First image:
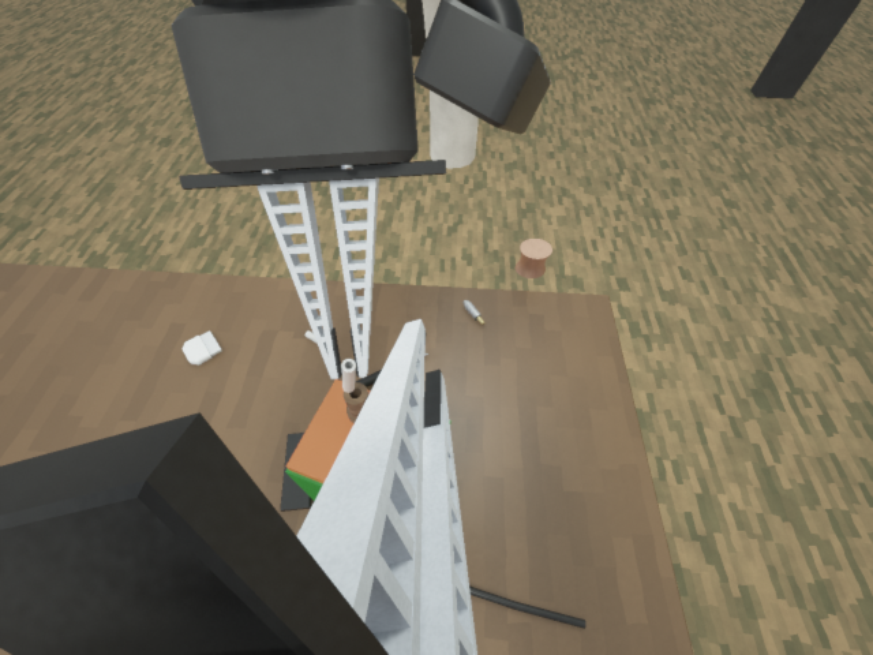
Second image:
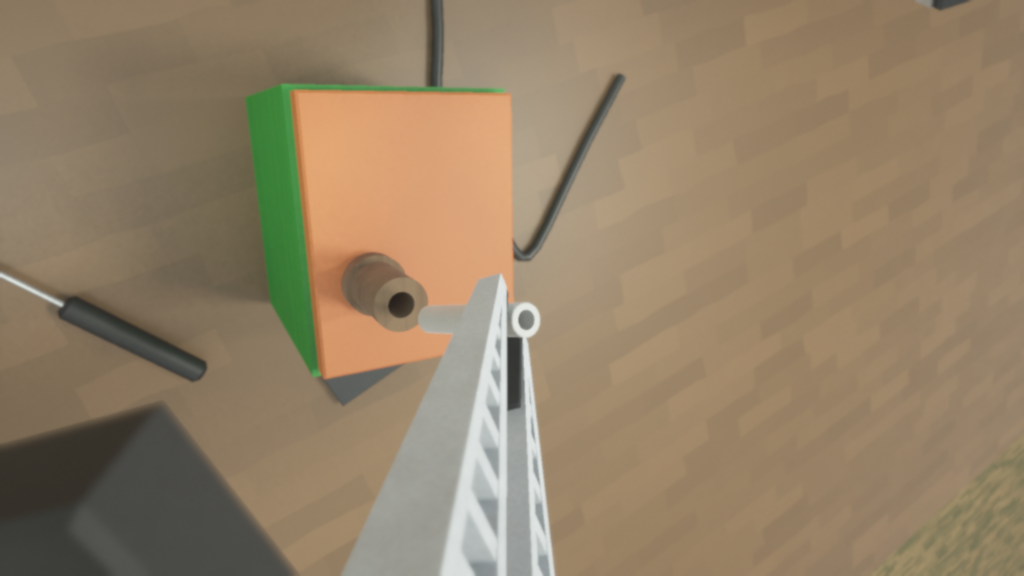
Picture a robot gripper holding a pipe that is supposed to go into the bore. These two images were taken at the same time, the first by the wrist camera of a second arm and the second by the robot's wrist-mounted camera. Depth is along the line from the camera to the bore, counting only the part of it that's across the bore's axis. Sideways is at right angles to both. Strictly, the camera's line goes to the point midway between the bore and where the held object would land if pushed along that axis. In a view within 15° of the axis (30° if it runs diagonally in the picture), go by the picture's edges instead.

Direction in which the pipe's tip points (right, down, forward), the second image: [-0.58, 0.03, 0.82]
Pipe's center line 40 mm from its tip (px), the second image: (512, 319)
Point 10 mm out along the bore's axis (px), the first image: (353, 386)
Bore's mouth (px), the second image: (401, 305)
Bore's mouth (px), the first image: (355, 393)
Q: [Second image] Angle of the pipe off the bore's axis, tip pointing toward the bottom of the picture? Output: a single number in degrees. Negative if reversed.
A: 14
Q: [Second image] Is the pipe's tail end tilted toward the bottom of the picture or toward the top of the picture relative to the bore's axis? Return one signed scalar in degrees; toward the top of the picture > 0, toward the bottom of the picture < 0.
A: 14
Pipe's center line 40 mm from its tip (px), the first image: (348, 368)
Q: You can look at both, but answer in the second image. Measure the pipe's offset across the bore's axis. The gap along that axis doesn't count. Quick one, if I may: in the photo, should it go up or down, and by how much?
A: Up, 1 mm
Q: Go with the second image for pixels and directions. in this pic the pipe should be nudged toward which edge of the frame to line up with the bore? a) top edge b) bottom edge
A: a
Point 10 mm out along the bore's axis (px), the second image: (412, 313)
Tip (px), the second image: (430, 319)
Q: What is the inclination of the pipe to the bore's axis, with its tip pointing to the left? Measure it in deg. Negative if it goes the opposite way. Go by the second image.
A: 8
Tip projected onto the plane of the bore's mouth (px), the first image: (352, 397)
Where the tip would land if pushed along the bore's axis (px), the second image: (412, 305)
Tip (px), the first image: (348, 386)
